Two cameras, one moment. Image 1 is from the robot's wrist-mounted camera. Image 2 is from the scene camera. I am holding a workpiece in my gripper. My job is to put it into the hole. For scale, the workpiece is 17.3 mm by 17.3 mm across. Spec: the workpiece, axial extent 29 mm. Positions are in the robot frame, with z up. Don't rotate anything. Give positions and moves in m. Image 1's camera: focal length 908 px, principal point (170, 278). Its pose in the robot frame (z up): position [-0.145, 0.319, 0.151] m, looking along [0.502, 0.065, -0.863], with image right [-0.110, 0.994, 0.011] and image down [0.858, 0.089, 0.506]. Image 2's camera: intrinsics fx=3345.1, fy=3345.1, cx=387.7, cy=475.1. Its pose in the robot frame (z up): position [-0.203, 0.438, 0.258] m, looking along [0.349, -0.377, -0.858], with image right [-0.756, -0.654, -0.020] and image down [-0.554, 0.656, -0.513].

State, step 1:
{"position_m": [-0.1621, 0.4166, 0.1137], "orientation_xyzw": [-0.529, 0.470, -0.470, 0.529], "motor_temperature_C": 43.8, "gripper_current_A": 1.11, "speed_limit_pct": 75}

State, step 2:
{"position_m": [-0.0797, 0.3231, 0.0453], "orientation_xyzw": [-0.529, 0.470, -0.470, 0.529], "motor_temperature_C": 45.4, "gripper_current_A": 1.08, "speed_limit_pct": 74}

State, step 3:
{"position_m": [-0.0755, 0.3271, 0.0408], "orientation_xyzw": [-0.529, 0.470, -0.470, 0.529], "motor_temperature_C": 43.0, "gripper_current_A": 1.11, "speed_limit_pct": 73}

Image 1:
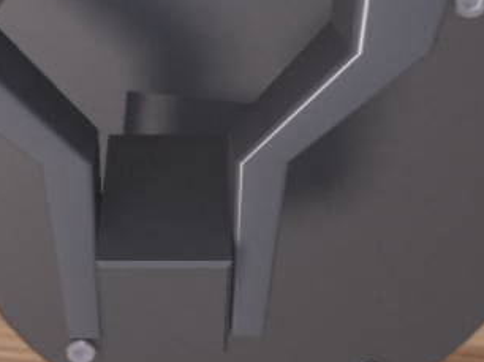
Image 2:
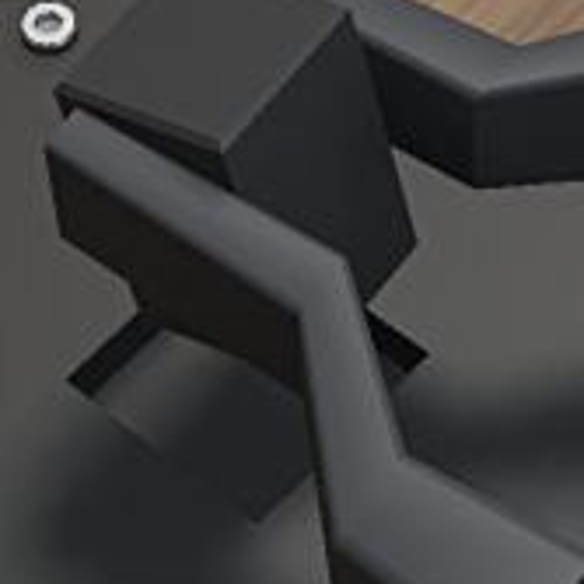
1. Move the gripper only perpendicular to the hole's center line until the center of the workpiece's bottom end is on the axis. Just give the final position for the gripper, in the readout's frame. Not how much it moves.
[-0.0744, 0.3309, 0.0408]

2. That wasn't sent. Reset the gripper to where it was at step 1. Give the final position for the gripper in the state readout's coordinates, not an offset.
[-0.1621, 0.4166, 0.1137]
